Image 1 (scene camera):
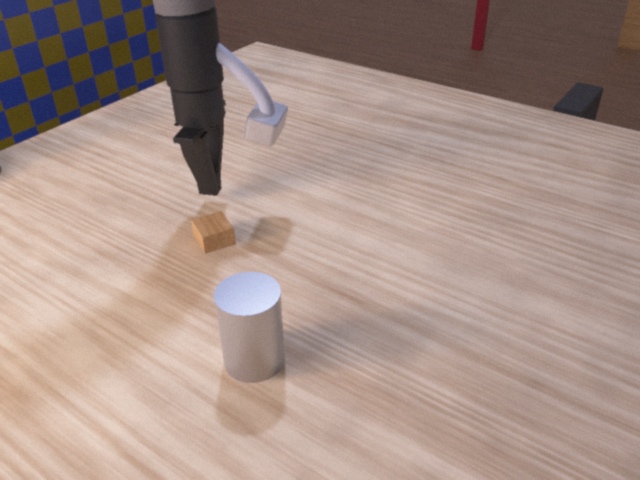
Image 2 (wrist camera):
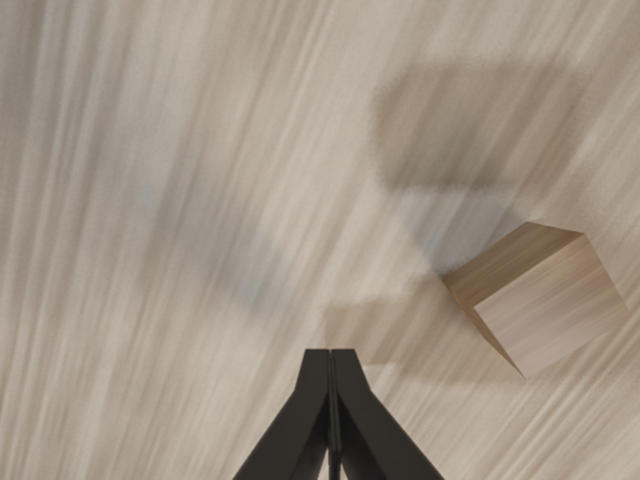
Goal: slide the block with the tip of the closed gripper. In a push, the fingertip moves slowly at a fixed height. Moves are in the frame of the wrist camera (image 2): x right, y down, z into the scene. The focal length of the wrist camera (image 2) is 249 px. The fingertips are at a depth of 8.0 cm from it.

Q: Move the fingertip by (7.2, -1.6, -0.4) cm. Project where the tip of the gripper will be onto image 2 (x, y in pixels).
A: (563, 328)

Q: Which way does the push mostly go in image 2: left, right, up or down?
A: right

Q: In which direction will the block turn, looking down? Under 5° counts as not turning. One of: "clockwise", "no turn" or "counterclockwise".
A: counterclockwise

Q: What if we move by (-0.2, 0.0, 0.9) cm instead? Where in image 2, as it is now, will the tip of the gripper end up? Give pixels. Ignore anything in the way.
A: (321, 361)

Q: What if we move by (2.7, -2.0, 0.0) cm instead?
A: (411, 311)

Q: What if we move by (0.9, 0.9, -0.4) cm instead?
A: (359, 413)
